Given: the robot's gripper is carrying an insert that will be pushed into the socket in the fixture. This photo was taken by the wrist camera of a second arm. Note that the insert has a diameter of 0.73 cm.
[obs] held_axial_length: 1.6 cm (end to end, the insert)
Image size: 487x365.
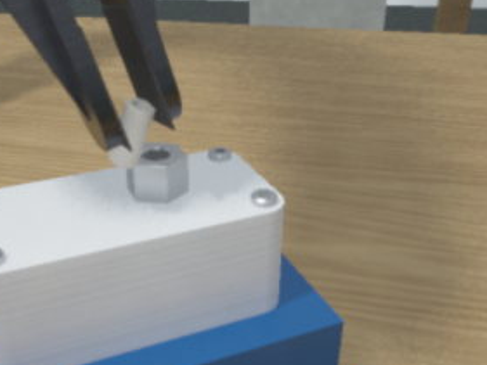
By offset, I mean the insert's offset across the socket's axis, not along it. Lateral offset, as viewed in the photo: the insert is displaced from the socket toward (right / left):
Left
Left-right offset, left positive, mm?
8.3 mm
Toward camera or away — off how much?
5.7 mm toward the camera.
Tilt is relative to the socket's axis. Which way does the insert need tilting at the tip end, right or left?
Right
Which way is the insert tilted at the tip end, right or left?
Left
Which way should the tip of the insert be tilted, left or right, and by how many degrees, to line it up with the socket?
Right, 19.9 degrees
